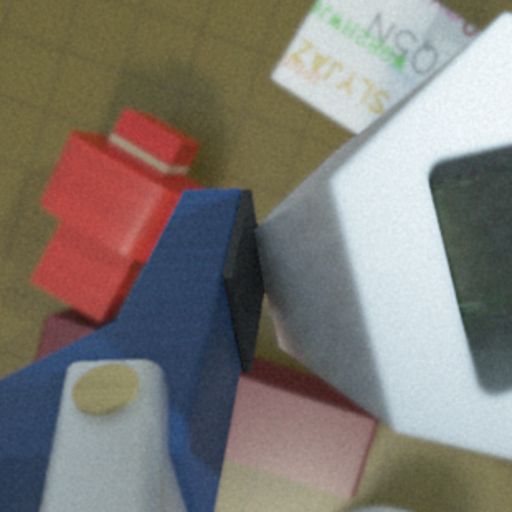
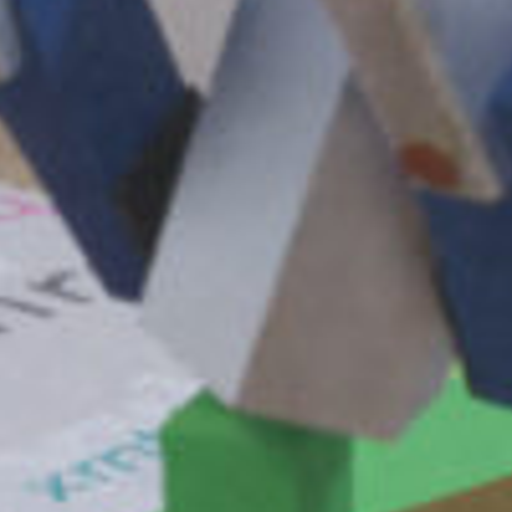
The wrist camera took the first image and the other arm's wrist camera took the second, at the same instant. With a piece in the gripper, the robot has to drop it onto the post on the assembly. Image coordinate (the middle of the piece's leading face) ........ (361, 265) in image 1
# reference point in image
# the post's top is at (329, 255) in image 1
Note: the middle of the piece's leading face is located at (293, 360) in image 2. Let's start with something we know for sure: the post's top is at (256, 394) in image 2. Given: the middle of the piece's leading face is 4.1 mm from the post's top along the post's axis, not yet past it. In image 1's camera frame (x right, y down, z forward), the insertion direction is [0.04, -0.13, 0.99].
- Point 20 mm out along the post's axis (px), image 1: (300, 276)
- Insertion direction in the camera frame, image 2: [-0.02, 0.91, 0.42]
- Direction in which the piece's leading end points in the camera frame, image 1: [-0.27, -0.01, 0.96]
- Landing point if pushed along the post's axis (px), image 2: (294, 407)
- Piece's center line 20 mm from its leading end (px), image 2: (372, 135)
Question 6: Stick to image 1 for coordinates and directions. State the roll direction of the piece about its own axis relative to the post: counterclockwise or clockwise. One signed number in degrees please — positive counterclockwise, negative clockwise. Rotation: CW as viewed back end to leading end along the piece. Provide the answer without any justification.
0
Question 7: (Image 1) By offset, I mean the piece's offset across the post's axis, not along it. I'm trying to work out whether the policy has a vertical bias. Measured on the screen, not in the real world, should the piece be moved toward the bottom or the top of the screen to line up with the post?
Top
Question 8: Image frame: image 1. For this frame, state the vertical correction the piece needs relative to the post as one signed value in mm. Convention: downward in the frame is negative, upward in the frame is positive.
+1 mm
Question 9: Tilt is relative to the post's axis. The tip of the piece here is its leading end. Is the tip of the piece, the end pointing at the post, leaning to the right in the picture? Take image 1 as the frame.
No
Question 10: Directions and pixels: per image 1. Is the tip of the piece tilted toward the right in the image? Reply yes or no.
no
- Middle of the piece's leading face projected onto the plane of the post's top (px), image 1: (364, 261)
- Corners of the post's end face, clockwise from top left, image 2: (171, 409), (222, 365), (339, 380), (292, 425)
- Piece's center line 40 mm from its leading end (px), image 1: (499, 256)
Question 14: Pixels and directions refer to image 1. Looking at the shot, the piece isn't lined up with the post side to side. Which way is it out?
Right
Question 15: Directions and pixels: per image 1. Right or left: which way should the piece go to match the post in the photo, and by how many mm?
Left, 4 mm
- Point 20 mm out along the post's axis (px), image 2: (248, 157)
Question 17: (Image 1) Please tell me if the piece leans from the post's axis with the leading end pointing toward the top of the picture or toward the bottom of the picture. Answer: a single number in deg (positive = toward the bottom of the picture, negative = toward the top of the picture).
+7
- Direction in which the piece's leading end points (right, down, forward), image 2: [-0.35, 0.83, 0.44]
